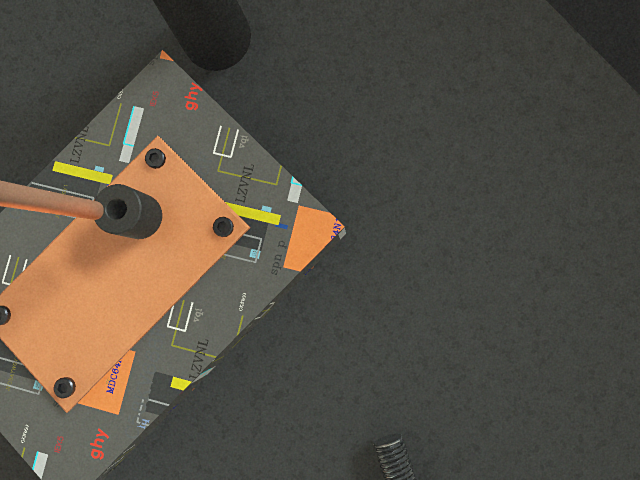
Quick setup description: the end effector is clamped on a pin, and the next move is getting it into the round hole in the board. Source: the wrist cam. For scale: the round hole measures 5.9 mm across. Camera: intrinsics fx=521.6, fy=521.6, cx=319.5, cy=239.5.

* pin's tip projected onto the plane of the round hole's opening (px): [107, 214]
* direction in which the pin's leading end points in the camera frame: [0.09, 0.04, 1.00]
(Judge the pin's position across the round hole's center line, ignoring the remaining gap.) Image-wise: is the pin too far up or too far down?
Too far down
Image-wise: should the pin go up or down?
Up
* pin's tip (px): [94, 210]
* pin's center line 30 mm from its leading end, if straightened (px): [21, 189]
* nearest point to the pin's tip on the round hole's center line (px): [103, 204]
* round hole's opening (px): [116, 208]
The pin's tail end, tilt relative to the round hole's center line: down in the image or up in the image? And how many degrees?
down, 3°
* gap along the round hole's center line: 7.3 mm
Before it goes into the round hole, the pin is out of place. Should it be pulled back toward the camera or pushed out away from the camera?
Pulled back
